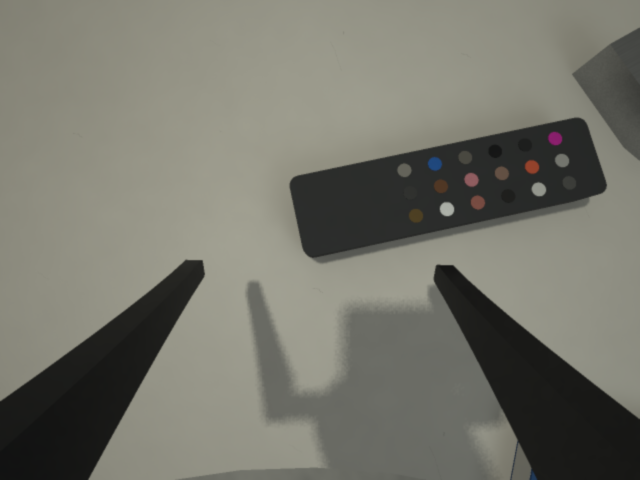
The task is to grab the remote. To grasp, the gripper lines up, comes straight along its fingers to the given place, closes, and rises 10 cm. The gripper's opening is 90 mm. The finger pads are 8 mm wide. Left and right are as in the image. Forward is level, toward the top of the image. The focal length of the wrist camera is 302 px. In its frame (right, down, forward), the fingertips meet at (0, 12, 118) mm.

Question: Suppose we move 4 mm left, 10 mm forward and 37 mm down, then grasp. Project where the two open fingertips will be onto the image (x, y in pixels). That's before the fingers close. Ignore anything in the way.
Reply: (223, 249) and (397, 253)

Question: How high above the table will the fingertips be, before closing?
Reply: 10 mm

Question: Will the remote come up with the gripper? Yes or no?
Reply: No

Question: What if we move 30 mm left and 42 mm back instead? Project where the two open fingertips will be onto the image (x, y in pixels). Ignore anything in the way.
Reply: (118, 379) and (358, 384)

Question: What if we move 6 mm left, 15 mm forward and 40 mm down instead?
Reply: (223, 240) and (394, 244)

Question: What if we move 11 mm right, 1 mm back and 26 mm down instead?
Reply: (247, 270) and (436, 273)

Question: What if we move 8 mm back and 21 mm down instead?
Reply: (220, 284) and (417, 288)

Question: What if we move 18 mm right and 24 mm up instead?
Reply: (233, 265) and (521, 271)

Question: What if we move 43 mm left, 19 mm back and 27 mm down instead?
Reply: (131, 309) and (322, 313)

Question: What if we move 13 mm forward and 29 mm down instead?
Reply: (227, 241) and (410, 245)

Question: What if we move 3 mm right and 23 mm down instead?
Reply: (229, 268) and (423, 272)
